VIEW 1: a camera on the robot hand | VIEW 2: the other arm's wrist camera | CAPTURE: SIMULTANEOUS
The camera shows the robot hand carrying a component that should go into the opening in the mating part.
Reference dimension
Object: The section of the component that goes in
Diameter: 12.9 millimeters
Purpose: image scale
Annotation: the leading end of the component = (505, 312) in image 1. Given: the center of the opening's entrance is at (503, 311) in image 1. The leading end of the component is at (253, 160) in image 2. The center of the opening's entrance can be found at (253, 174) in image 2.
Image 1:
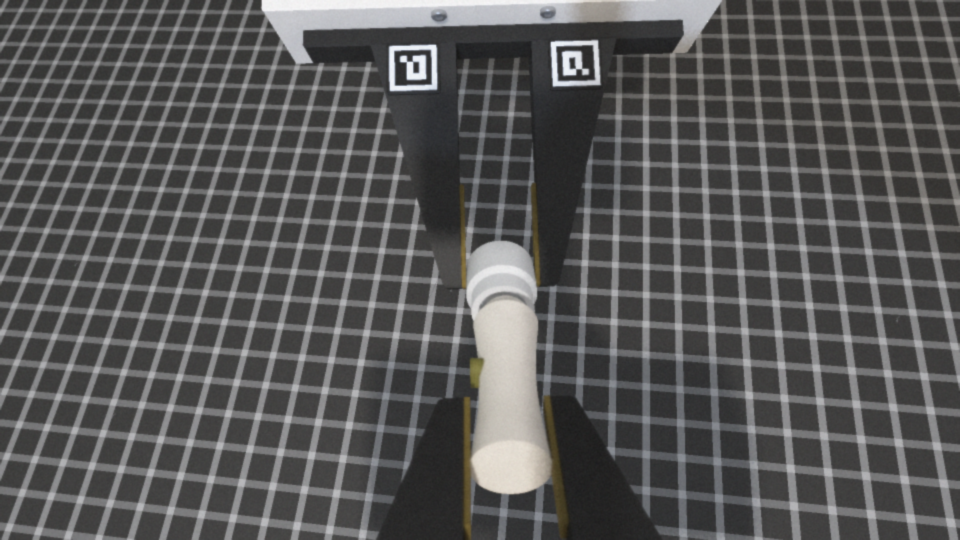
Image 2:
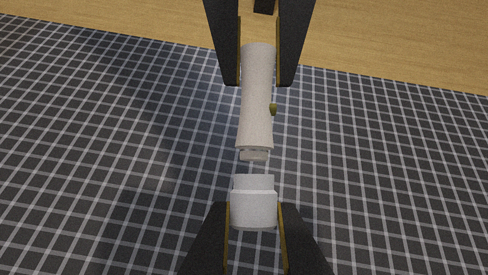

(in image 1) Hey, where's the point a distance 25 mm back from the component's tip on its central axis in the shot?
(507, 376)

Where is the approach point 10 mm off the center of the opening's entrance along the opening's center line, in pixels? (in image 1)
(504, 333)

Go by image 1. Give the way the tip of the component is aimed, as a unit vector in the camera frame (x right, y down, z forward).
[0.01, -0.57, 0.82]

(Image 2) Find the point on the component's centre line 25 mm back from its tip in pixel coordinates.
(255, 106)

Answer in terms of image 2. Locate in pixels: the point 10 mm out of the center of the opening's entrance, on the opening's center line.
(254, 152)

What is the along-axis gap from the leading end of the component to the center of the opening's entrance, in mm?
6.1

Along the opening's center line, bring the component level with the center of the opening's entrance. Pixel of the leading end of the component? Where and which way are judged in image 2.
(253, 174)

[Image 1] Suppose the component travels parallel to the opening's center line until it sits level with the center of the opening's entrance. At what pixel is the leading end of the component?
(504, 299)

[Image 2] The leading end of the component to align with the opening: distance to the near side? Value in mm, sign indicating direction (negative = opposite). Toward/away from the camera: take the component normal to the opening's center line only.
-4.4

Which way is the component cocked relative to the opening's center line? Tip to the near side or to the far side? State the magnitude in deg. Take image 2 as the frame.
1 degree to the near side

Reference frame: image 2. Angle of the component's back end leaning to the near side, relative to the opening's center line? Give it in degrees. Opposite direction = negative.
-1

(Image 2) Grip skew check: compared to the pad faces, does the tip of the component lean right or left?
Left

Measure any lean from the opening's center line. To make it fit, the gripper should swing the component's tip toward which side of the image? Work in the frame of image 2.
Right

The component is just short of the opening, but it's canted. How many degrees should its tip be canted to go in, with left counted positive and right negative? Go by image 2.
-2°
